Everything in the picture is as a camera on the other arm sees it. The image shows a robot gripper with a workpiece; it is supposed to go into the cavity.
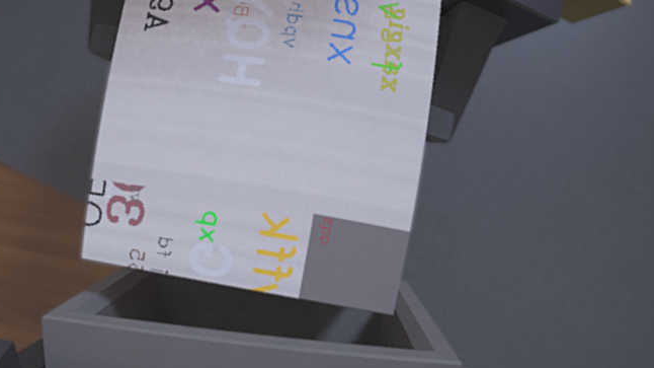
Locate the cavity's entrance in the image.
x=261, y=295
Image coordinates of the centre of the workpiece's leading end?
x=244, y=271
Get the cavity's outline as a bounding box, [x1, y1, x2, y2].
[86, 261, 420, 345]
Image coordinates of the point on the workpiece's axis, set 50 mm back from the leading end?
x=285, y=24
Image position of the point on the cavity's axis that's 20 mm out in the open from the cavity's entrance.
x=268, y=192
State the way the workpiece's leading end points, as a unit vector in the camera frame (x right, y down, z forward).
[-0.16, 0.98, 0.15]
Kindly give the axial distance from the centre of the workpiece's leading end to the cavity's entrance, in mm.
4.2 mm
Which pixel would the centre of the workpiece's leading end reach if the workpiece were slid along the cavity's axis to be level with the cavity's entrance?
x=243, y=292
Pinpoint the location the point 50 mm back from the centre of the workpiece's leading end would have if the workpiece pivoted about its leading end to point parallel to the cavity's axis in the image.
x=262, y=14
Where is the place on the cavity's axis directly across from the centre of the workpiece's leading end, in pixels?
x=262, y=274
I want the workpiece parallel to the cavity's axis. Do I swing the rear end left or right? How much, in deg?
left, 5.4°
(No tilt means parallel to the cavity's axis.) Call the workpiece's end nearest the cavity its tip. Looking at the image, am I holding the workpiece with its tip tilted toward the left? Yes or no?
Yes
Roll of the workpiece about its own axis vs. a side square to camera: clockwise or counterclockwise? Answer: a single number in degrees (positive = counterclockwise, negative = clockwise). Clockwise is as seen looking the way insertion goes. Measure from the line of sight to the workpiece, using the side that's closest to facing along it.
-5.4
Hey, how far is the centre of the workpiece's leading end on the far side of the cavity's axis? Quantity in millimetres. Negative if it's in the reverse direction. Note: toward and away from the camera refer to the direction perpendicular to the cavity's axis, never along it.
1.3
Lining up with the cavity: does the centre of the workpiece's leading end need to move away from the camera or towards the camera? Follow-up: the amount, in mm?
towards, 1.3 mm
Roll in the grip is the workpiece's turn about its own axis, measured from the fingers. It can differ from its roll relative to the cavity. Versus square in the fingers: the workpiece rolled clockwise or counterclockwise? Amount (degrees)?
clockwise, 5.2°
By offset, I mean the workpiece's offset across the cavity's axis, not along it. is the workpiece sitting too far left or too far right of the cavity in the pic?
too far left
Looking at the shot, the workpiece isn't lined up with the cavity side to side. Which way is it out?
Left
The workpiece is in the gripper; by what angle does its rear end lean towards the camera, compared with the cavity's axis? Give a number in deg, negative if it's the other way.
-5.4
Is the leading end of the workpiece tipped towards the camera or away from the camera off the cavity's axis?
towards
